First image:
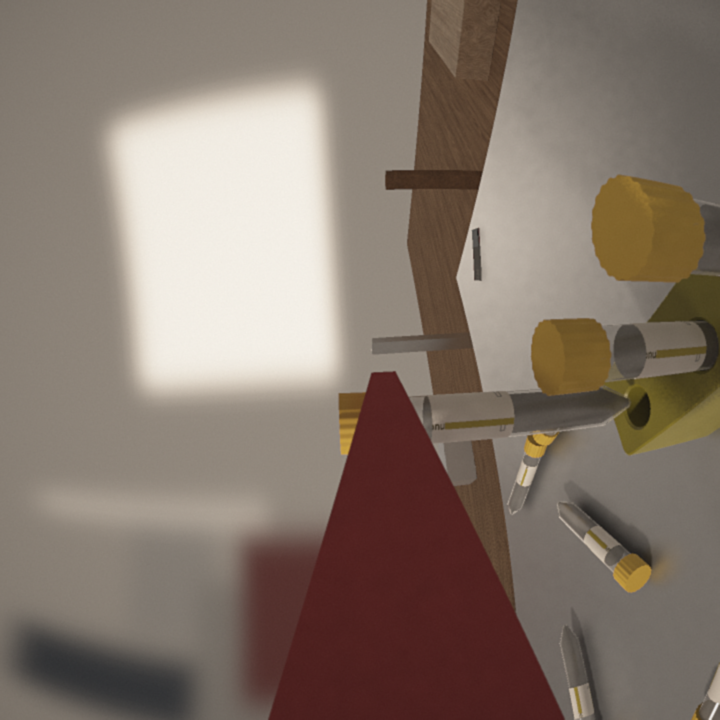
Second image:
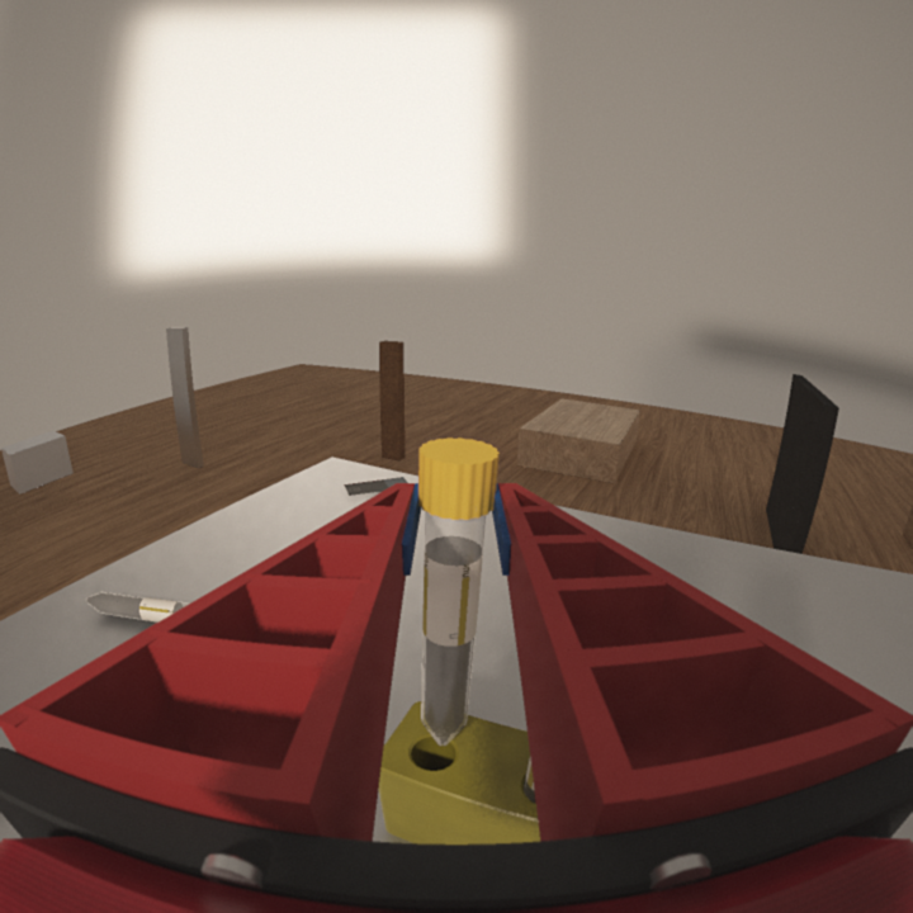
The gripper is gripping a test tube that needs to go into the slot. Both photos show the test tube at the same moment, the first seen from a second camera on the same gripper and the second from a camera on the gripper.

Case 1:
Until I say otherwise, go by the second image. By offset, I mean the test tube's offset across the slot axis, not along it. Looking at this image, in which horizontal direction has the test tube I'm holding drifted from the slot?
To the right.
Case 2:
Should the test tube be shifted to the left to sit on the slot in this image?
Yes
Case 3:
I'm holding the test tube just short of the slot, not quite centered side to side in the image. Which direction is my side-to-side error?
Rightward.
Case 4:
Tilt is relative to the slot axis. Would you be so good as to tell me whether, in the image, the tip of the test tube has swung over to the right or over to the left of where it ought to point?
It has swung 2° over to the left.
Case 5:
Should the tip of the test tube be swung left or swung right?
It should be swung right.
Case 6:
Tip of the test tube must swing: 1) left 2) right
2
